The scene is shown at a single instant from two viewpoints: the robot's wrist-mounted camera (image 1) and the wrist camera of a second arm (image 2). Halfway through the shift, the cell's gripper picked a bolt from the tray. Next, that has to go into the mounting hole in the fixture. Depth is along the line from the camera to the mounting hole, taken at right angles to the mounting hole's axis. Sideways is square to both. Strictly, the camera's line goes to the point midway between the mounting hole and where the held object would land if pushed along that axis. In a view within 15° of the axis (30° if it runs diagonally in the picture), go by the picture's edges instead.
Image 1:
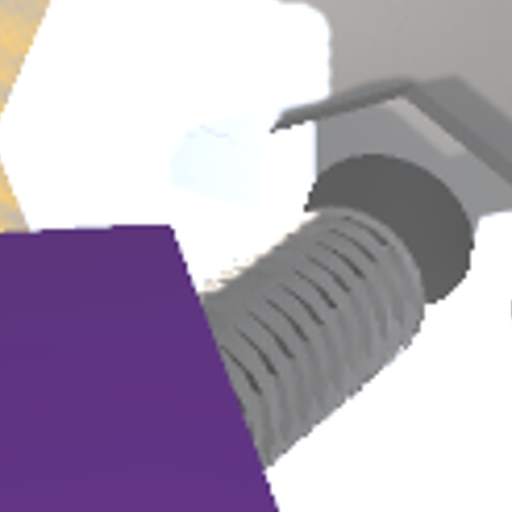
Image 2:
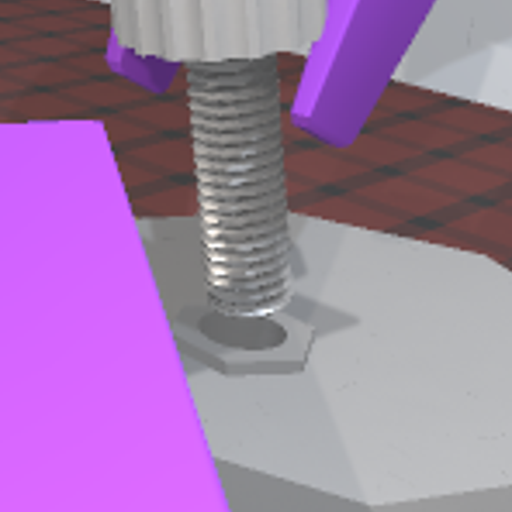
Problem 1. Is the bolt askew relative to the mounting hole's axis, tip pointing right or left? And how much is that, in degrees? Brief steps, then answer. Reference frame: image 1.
Tip at [352, 283]
10 mm back along its center line: [292, 330]
If it were straight, that would be at [312, 343]
The difference has a component of 24.1 px left
At about 11.65 px/mm, that's 24.1 / 11.65 = 2.1 mm
Its tail end leans asin(2.1 / 10) = 12° that way, so its tip points right
=> right, 12°
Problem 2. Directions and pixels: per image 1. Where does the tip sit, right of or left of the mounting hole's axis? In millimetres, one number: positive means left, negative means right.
0.1
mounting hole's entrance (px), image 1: [386, 233]
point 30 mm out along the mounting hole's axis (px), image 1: [262, 420]
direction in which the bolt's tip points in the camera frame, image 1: [0.61, -0.44, 0.66]
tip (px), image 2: [249, 297]
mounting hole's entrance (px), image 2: [242, 329]
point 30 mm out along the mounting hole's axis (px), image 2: [260, 178]
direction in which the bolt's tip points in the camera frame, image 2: [0.12, 0.92, 0.36]
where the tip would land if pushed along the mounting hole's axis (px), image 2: [245, 332]
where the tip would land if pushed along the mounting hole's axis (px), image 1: [379, 243]
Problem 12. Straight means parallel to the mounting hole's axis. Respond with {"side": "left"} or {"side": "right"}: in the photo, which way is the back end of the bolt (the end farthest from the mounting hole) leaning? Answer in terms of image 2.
{"side": "left"}
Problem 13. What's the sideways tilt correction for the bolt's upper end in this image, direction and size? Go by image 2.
Right, 10°
